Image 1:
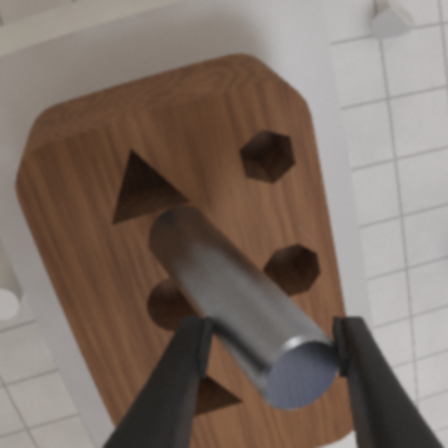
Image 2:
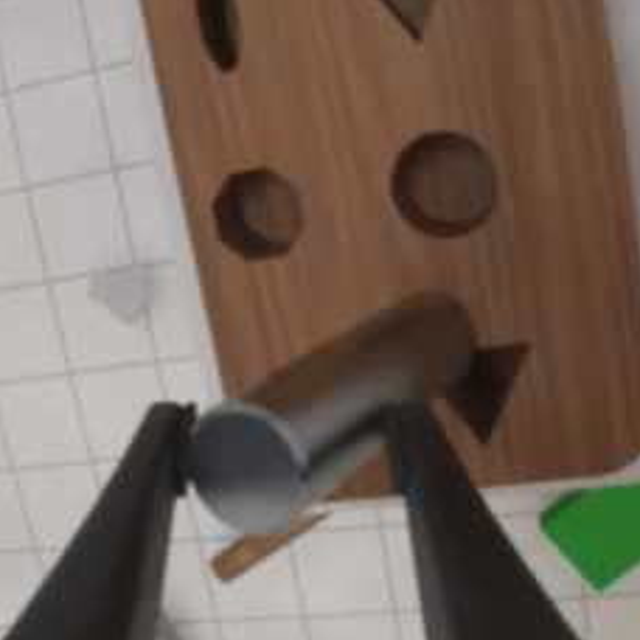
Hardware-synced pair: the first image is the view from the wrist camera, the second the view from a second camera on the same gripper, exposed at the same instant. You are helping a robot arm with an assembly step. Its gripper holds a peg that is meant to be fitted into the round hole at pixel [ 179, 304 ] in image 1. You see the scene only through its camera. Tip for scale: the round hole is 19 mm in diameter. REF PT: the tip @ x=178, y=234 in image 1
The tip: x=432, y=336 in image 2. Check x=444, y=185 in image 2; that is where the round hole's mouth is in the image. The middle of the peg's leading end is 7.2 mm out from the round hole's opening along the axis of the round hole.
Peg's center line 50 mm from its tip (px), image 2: x=309, y=425

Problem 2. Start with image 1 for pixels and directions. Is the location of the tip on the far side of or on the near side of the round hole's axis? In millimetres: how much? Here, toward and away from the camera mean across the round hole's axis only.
Near side, 25.1 mm

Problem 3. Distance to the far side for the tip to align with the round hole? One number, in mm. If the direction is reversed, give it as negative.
25.1
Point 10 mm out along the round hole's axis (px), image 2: x=438, y=192
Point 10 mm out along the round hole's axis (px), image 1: x=183, y=322
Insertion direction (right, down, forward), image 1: [-0.23, -0.54, 0.81]
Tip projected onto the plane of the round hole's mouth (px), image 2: x=436, y=326
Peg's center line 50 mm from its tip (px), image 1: x=260, y=327
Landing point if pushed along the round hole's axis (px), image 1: x=175, y=223

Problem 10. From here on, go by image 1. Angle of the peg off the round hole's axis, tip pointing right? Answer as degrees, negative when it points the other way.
-13

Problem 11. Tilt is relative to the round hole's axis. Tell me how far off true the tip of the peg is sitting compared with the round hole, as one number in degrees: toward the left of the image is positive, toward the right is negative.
13°

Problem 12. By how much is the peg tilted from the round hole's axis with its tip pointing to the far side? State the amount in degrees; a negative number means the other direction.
-2

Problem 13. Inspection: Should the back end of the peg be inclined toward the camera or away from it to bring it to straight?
The back end should be inclined 2° toward the camera.

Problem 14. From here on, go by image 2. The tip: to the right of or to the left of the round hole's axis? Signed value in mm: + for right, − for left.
-0.5
